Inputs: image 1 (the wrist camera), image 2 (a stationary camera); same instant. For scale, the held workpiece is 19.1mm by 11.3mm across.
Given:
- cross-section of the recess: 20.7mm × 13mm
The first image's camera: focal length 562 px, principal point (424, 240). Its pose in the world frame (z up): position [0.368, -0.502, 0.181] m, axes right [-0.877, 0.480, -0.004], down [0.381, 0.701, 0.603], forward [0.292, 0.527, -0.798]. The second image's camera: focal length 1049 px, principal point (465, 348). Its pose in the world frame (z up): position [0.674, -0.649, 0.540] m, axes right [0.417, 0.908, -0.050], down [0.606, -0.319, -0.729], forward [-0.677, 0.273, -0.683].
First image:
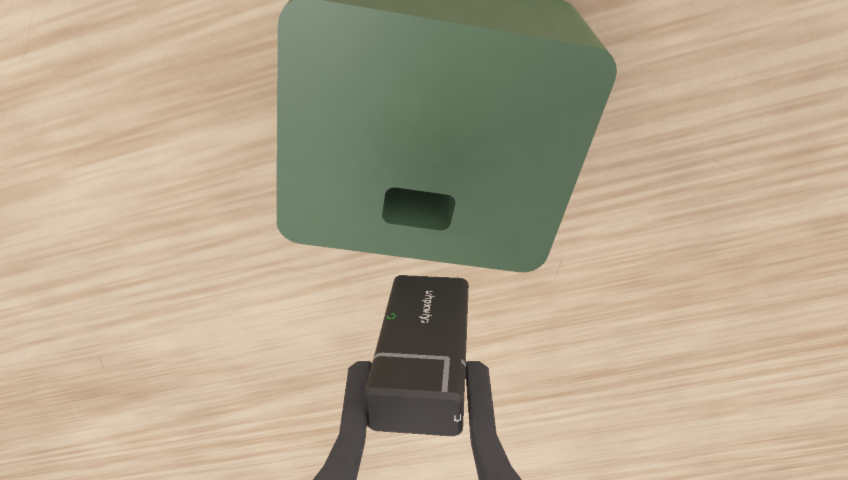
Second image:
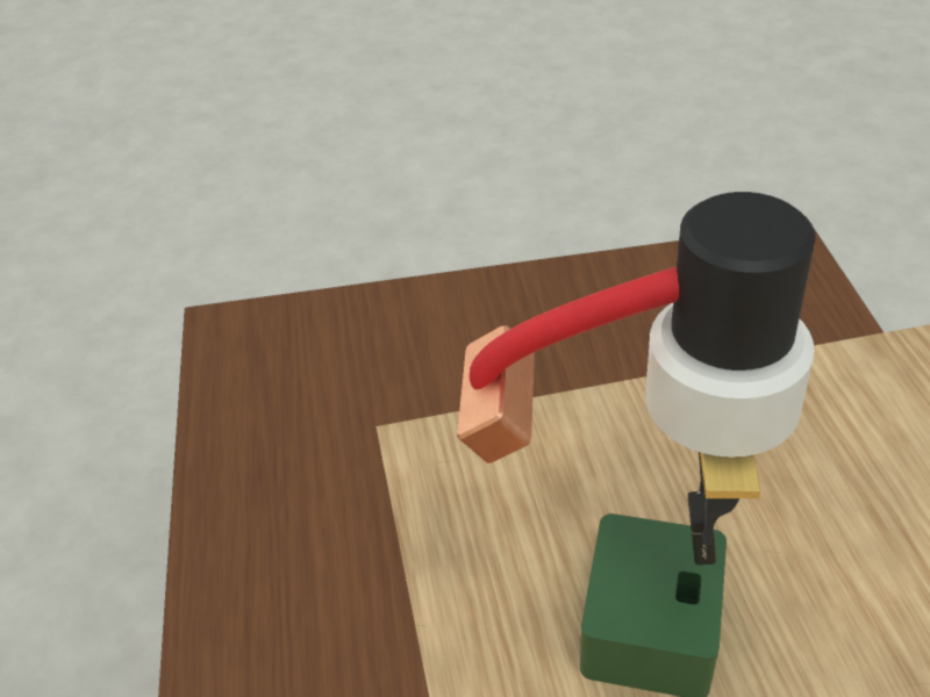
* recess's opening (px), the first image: (418, 209)
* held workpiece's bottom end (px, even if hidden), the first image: (431, 293)
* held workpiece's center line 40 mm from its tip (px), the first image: (414, 406)
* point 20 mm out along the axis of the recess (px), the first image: (417, 251)
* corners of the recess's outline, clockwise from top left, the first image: (386, 185), (457, 196), (448, 231), (380, 222)
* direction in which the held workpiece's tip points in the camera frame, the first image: [0.09, -0.47, 0.88]
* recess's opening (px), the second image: (688, 587)
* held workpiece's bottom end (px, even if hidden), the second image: (704, 549)
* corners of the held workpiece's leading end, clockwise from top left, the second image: (693, 536), (711, 535), (714, 563), (696, 564)
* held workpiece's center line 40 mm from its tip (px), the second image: (700, 508)
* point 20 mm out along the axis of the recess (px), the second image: (692, 566)
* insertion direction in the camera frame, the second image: [0.05, 0.73, 0.68]
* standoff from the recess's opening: 30.2 mm
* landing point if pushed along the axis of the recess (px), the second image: (698, 582)
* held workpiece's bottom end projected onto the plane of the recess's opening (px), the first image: (430, 224)

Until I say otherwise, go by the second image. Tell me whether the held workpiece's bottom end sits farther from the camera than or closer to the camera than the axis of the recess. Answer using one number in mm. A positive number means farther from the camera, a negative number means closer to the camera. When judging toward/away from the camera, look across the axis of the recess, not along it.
4.8

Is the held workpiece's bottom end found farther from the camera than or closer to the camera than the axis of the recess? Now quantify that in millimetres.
farther, 4.8 mm

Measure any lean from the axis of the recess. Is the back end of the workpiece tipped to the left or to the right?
left

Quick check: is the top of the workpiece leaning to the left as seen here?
Yes.

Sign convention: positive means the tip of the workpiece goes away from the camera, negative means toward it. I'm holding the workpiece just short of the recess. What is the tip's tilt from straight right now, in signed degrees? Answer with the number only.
7.0

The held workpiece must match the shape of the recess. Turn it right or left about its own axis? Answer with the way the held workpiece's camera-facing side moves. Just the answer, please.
left

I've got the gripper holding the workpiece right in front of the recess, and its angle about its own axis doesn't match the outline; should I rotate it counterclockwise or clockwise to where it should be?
Rotate it 9.8° clockwise.

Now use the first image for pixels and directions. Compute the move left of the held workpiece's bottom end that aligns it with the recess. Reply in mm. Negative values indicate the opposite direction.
3.6

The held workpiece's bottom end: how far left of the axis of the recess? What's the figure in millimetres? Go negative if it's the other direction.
-3.6
